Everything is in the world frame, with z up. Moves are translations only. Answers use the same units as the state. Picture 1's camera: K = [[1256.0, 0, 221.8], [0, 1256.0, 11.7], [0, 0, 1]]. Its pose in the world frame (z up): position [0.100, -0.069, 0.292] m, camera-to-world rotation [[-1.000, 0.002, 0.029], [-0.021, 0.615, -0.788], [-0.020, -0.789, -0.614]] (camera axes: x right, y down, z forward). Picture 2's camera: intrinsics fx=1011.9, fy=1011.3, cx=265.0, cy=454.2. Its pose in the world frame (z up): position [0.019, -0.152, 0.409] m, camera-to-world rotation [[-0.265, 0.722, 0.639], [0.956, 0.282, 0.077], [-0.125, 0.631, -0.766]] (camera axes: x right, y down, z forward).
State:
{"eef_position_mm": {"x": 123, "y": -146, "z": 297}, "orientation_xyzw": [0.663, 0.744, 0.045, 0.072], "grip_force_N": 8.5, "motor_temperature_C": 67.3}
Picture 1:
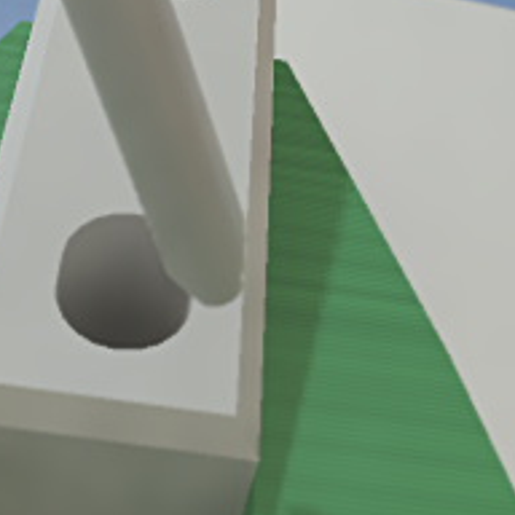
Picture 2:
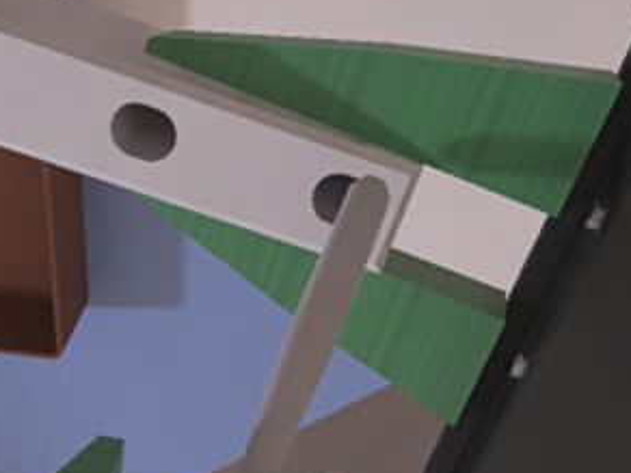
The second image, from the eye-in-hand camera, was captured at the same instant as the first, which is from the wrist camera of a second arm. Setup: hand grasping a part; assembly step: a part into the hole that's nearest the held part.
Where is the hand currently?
{"x": 123, "y": -146, "z": 297}

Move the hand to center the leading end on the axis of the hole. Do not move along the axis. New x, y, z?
{"x": 130, "y": -150, "z": 298}
